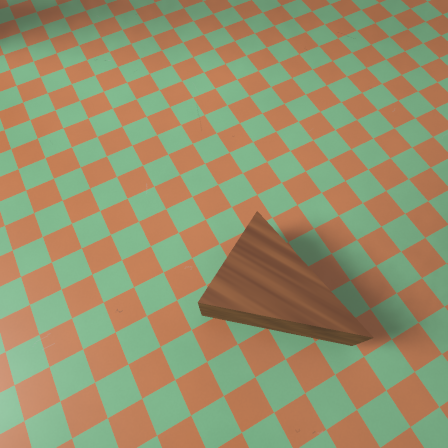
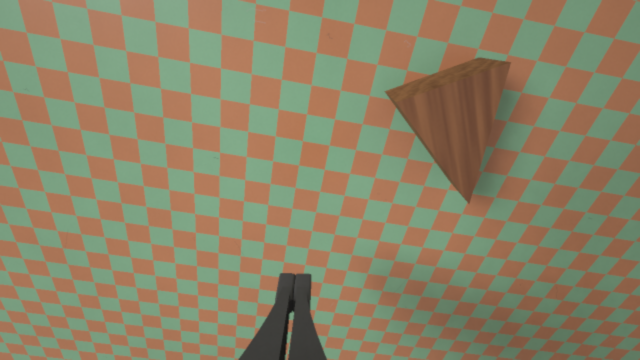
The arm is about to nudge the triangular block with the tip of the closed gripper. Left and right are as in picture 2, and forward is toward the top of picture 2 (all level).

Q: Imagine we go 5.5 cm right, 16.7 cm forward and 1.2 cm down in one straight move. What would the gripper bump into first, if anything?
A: Nothing
